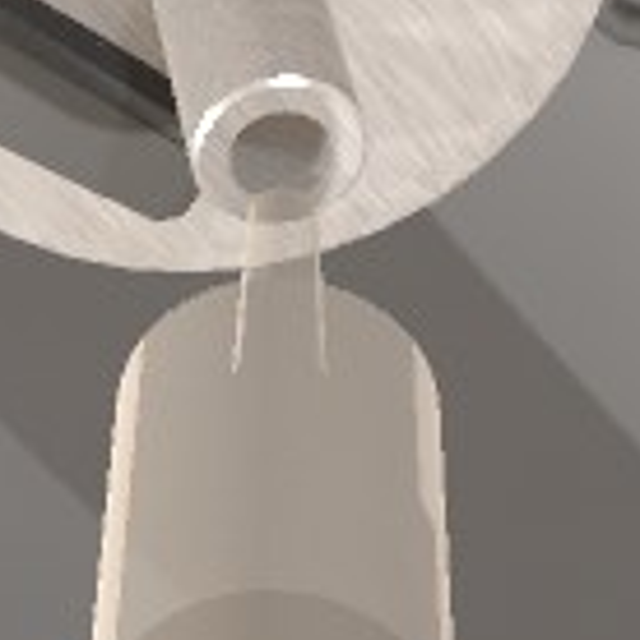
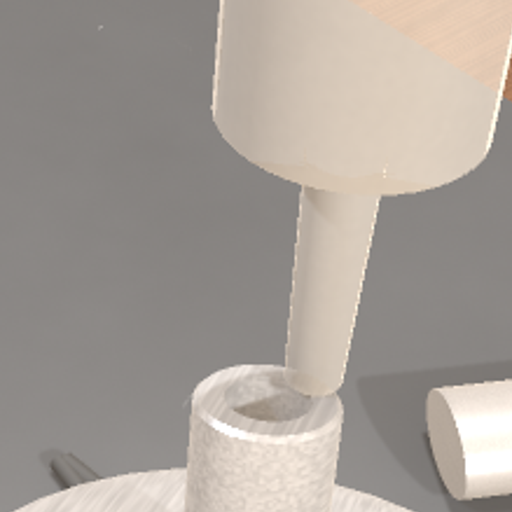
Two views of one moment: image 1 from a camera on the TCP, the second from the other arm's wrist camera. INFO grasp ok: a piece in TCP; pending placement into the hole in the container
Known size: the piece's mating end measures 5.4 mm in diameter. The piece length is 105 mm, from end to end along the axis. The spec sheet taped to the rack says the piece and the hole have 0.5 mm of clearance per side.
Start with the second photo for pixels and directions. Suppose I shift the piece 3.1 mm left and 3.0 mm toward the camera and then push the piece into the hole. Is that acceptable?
No. Tilt the piece's tail end 13° away from the camera, pivoting on its tip. Then make that move, and guide it straight in.
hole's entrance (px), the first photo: [281, 155]
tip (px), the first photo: [283, 218]
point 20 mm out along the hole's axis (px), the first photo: [337, 363]
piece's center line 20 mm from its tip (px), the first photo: [279, 391]
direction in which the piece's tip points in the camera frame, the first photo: [-0.02, -0.61, 0.80]
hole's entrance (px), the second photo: [268, 398]
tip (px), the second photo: [313, 376]
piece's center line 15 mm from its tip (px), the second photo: [337, 210]
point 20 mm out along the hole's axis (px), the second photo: [294, 137]
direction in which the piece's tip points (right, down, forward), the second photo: [-0.05, 0.76, 0.65]
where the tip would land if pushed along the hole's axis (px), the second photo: [312, 383]
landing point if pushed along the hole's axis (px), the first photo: [281, 212]
